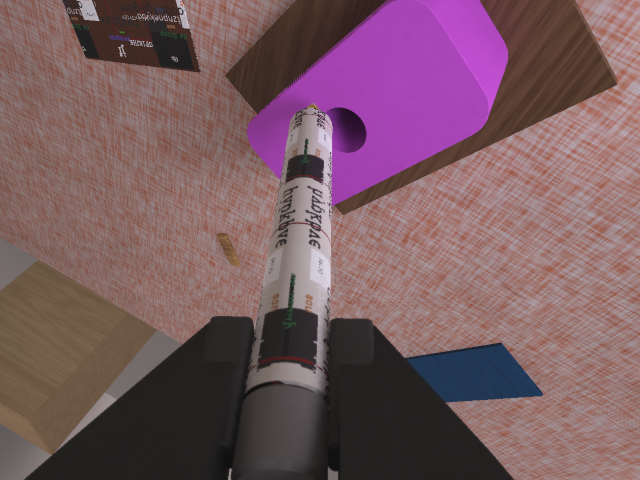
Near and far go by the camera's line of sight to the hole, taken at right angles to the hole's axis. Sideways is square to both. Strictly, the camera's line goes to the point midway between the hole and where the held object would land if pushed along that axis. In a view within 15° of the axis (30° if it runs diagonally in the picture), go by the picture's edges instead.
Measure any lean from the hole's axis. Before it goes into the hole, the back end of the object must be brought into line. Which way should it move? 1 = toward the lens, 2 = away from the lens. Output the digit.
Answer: 2
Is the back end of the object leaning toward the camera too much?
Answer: Yes
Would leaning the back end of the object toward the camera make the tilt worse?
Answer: Yes
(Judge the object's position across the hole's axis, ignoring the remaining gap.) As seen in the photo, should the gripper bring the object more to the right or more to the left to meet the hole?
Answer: It should bring it more to the right.
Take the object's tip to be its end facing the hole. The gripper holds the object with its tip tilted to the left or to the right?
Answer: The tip is tilted to the left.
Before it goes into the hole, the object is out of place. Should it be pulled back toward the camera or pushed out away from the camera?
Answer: Pushed out
